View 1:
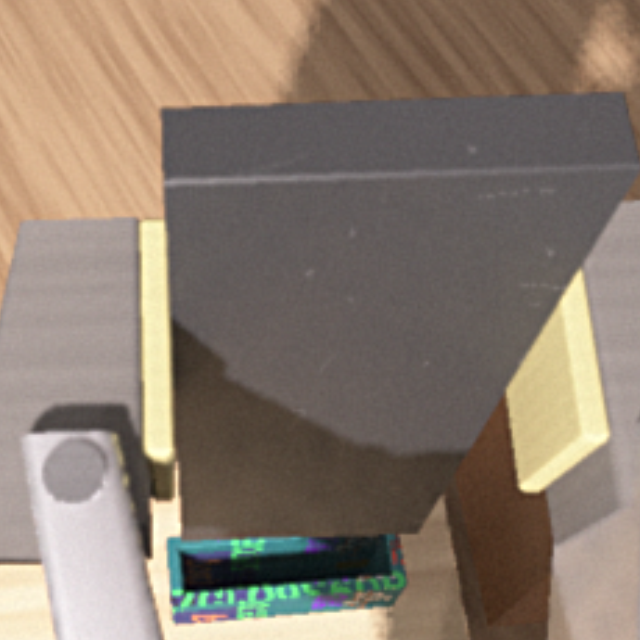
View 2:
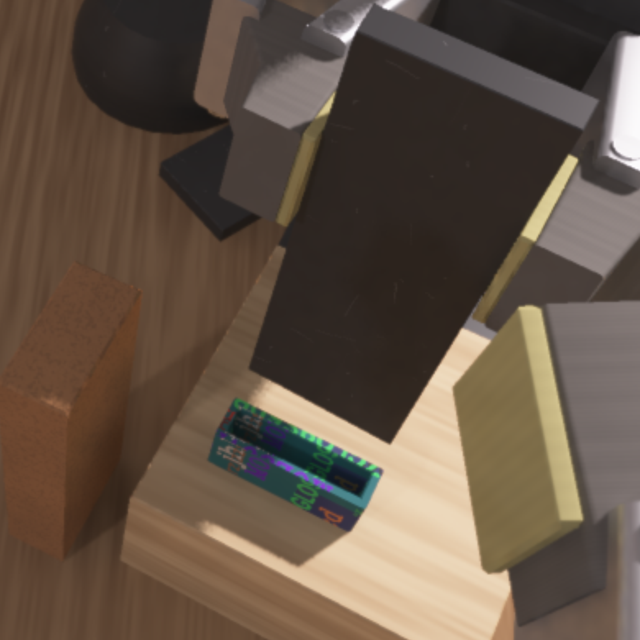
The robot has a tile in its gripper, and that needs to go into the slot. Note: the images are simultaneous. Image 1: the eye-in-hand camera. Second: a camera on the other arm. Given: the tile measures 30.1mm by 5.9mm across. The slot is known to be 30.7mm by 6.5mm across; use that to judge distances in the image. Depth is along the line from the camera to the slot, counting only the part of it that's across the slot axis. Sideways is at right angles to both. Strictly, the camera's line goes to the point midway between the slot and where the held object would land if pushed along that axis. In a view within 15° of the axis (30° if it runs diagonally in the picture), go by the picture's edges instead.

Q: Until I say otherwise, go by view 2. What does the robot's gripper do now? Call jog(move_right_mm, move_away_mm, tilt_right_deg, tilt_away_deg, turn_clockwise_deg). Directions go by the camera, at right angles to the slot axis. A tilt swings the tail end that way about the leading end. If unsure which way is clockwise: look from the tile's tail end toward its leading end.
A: jog(0.0, -0.1, 0, 0, -3)
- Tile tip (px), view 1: (297, 515)
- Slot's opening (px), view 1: (285, 561)
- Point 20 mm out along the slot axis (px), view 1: (294, 524)
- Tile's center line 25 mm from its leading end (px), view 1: (314, 452)
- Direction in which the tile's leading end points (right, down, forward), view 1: [0.02, 0.45, 0.89]
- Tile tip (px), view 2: (324, 395)
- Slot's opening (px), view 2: (298, 451)
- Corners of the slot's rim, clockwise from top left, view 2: (239, 407), (372, 472), (360, 497), (226, 431)
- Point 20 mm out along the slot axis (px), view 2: (318, 408)
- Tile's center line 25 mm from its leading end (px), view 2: (355, 327)
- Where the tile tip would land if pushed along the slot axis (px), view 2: (299, 451)
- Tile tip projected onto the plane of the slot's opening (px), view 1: (285, 562)
